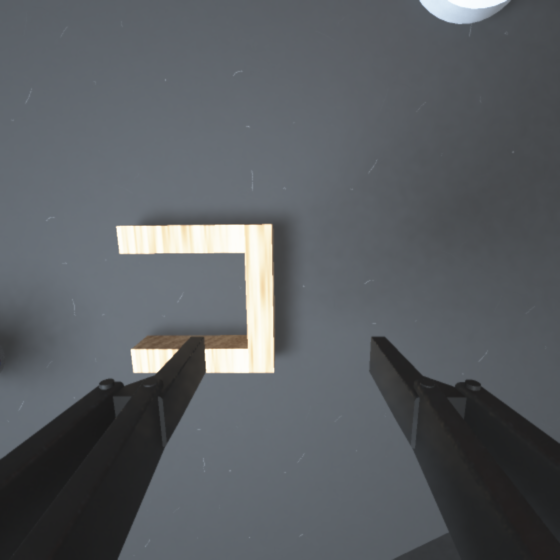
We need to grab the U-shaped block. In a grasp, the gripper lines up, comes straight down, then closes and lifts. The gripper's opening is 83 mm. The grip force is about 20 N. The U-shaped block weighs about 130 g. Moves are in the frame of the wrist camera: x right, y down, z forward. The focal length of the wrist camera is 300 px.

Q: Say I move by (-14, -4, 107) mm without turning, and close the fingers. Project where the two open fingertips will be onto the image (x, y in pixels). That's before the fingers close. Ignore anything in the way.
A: (219, 319) and (316, 319)

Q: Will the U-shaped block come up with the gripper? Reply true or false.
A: true
